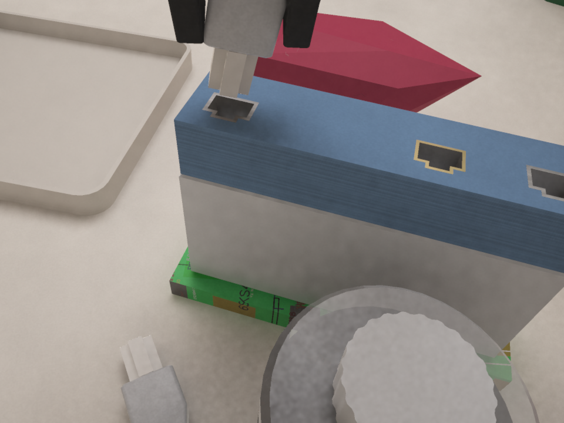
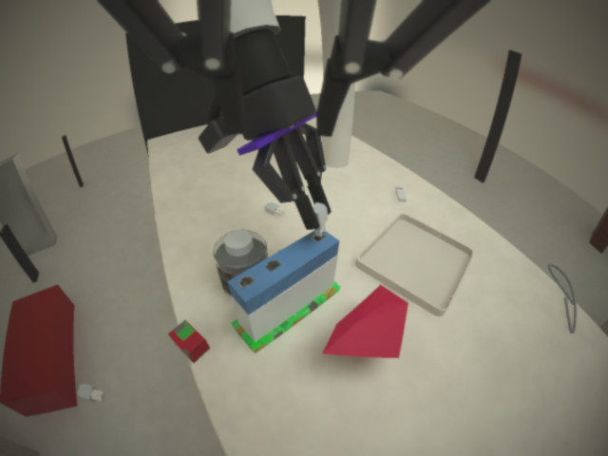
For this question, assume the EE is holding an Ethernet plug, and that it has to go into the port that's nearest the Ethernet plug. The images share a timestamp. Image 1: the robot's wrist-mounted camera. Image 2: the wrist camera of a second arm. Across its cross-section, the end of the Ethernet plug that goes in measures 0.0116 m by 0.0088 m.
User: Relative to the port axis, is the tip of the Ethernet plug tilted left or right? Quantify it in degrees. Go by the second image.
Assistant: right, 8.4 degrees

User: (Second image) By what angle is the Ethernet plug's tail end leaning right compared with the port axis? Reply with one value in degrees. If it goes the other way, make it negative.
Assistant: -8.4

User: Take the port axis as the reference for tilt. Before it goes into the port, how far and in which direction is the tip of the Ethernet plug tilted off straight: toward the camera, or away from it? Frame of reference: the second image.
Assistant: 7.8° away from the camera

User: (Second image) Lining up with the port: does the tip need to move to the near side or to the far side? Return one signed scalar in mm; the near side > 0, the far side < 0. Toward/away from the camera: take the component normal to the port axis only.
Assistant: 0.2

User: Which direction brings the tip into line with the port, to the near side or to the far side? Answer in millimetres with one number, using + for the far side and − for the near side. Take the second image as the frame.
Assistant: -0.2

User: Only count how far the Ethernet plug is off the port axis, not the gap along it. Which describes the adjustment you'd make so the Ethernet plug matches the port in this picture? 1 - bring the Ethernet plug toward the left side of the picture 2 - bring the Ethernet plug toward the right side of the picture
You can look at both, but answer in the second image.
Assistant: 1

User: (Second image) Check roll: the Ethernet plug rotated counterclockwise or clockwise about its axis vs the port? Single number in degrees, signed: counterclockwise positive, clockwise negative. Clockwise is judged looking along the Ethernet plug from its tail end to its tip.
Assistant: 18.7

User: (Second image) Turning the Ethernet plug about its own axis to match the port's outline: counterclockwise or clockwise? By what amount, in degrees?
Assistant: clockwise, 18.7 degrees
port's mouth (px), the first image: (231, 106)
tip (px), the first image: (228, 84)
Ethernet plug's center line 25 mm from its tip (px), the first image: (245, 5)
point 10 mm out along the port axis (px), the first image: (230, 77)
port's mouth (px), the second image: (319, 237)
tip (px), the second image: (320, 232)
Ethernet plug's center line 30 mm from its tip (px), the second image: (318, 212)
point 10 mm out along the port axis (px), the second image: (319, 230)
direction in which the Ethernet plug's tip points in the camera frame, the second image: [0.14, 0.67, 0.73]
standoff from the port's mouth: 6.8 mm
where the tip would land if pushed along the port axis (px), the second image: (320, 237)
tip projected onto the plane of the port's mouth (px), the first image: (228, 104)
